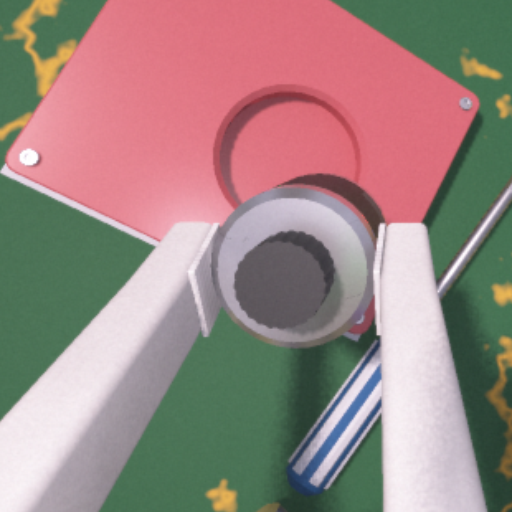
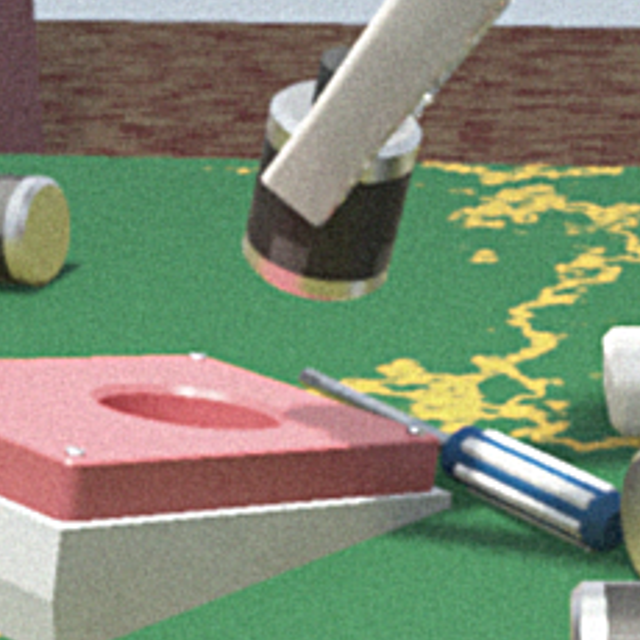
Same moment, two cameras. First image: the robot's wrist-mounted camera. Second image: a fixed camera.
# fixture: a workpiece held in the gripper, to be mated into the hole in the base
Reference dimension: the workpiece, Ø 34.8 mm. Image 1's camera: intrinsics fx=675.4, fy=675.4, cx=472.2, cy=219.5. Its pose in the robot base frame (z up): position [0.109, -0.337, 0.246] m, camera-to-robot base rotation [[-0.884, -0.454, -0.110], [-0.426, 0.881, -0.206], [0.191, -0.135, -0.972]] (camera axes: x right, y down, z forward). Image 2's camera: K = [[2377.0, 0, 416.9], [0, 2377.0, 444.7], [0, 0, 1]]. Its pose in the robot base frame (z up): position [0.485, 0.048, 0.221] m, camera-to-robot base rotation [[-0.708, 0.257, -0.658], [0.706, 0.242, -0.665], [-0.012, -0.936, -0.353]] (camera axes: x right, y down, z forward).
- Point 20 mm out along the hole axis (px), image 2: (200, 324)
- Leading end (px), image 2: (313, 265)
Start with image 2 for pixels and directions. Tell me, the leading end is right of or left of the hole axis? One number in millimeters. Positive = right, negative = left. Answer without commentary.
24.7
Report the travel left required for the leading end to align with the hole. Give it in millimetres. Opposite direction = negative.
24.7
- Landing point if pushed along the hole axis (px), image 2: (292, 424)
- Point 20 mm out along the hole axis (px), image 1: (303, 151)
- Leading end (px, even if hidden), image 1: (324, 236)
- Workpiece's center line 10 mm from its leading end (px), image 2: (321, 229)
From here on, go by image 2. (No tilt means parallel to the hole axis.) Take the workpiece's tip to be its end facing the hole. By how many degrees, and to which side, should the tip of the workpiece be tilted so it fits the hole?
4° to the right
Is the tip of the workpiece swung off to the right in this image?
No.
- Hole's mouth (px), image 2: (190, 406)
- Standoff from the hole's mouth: 38.6 mm
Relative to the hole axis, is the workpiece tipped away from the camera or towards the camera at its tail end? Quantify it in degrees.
21° towards
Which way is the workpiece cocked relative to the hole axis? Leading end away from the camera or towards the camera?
Away
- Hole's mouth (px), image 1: (293, 159)
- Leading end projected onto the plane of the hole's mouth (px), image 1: (303, 237)
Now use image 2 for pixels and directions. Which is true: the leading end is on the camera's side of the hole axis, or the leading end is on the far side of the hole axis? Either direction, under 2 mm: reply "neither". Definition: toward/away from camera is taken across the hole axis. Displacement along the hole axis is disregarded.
Camera's side
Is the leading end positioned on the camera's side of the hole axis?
Yes
